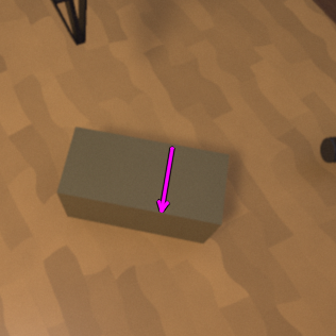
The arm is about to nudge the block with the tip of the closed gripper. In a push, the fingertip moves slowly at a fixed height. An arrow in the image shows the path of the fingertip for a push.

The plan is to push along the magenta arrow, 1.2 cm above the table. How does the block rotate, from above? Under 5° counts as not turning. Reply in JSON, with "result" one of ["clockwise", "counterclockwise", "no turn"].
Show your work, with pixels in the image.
The push goes from (172, 148) to (161, 210).
In the image, it goes mostly down.
The center of mass is at (142, 187). Projected to the push's height, it's at (141, 195).
The push's line passes right of the center of mass.
Pushing down, right of the center of mass, turns it clockwise.
Answer: {"result": "clockwise"}
